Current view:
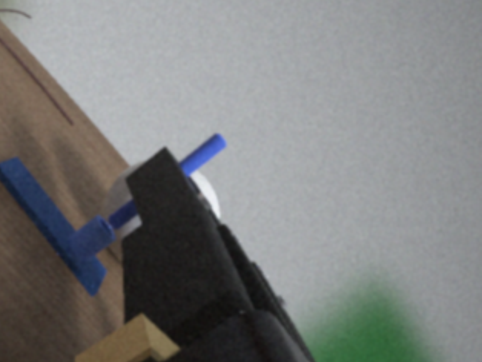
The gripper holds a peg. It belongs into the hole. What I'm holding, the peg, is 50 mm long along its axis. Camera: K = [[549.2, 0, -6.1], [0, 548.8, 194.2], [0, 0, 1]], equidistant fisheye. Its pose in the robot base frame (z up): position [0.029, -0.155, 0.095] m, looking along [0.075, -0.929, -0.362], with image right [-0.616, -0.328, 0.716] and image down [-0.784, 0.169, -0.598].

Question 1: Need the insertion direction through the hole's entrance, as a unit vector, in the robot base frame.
[0.00, 0.00, -1.00]

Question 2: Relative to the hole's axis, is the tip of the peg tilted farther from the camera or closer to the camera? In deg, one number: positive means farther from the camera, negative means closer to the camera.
0

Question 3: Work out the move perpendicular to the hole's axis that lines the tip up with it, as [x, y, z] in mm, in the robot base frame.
[0.2, 0.1, 0.0]

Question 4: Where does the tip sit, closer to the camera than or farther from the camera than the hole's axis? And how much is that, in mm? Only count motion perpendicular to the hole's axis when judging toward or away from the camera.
Unclear from this view: somewhere between 3 mm closer and 7 mm farther. I'd look again from closer, or from another side.

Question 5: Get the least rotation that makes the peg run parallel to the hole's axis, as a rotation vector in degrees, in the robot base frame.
[0, 0, 0]

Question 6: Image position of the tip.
(111, 224)

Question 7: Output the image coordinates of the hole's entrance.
(106, 227)

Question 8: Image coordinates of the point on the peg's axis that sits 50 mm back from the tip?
(223, 138)

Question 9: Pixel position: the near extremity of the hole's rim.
(104, 228)

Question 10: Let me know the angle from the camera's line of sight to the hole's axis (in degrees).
76 degrees

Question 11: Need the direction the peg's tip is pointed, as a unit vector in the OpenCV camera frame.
[-0.72, 0.60, 0.36]

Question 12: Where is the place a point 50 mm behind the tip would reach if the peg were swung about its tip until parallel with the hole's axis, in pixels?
(223, 138)

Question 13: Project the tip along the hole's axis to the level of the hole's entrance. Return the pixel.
(106, 227)

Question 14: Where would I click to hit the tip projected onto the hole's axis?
(110, 224)
